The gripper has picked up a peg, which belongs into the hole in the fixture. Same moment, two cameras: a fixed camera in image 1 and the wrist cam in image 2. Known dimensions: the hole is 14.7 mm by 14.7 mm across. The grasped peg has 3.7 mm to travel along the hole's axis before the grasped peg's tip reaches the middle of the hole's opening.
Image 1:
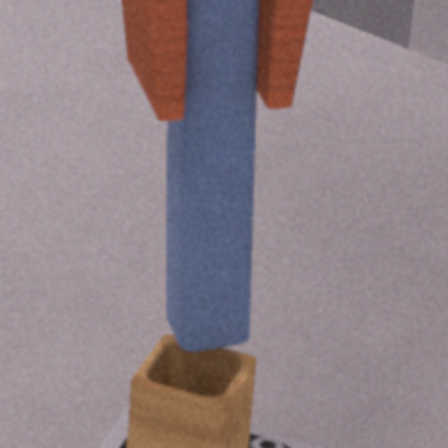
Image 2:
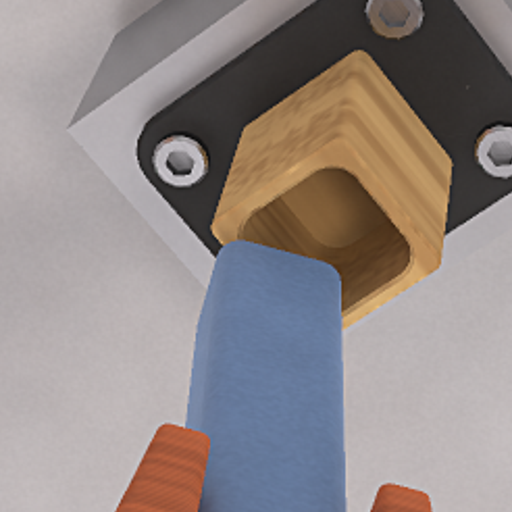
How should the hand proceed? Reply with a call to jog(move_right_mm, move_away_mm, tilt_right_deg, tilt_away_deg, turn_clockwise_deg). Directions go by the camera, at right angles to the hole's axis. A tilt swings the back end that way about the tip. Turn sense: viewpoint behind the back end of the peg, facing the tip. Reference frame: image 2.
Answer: jog(4.5, -6.4, -5, 4, 36)

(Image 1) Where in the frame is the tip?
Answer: (207, 329)

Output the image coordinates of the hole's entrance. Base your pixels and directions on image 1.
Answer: (194, 368)

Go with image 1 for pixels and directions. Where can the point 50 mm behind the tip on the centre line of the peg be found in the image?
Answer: (211, 100)

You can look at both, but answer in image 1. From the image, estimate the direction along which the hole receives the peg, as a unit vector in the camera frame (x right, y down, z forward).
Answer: [-0.01, 0.87, 0.48]

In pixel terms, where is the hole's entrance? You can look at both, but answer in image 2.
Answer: (326, 246)

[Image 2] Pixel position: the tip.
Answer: (268, 303)

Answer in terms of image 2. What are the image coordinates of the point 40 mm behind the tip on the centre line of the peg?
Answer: (259, 486)

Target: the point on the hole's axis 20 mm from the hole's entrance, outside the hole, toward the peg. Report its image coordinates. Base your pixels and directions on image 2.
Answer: (307, 334)

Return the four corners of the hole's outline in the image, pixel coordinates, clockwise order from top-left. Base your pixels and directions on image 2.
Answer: (229, 231), (338, 157), (422, 261), (315, 331)

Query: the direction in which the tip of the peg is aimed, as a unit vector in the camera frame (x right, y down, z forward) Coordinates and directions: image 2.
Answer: [-0.08, -0.47, 0.88]

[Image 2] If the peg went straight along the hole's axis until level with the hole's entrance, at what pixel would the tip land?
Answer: (272, 288)

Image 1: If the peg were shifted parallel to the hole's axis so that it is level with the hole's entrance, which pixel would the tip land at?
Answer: (206, 346)

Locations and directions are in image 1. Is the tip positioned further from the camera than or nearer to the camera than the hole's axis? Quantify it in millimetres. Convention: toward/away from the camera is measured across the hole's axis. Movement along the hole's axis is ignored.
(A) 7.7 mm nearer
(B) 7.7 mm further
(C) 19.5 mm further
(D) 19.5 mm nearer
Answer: B

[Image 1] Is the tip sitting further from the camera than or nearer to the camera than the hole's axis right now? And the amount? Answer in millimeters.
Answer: further, 7.7 mm
